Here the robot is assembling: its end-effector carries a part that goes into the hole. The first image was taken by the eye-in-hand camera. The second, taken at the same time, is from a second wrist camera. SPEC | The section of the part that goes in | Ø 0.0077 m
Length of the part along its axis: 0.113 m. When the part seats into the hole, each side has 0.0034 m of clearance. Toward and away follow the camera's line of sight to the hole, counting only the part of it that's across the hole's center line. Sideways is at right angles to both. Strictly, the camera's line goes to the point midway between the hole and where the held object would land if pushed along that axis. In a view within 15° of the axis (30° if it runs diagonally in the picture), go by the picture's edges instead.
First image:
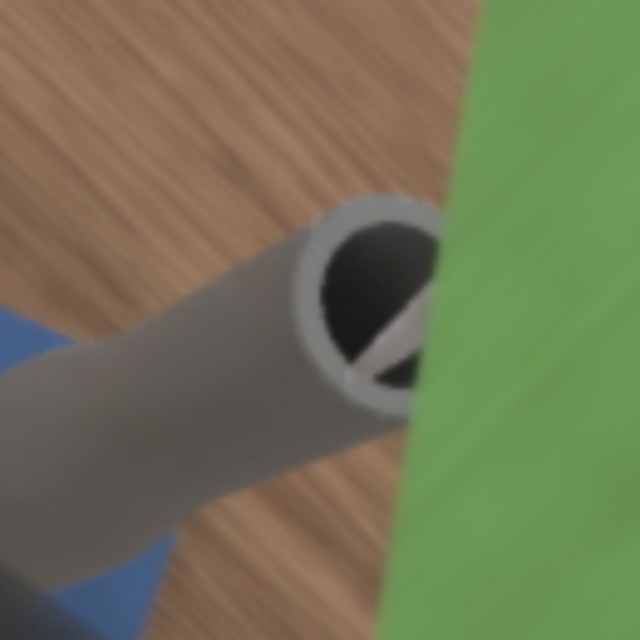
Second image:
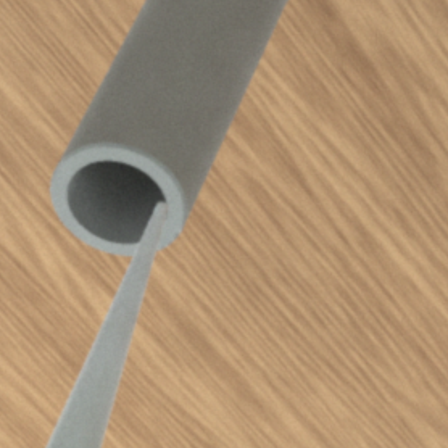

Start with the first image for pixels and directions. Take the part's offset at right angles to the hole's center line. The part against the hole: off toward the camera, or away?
toward the camera
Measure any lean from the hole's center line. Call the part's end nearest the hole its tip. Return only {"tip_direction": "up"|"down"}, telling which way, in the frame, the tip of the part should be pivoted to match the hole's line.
{"tip_direction": "up"}
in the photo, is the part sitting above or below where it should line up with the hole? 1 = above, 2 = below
2
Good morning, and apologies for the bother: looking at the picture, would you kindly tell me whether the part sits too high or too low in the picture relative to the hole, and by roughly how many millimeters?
Too low, by 3.8 mm
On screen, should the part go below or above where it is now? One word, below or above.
above
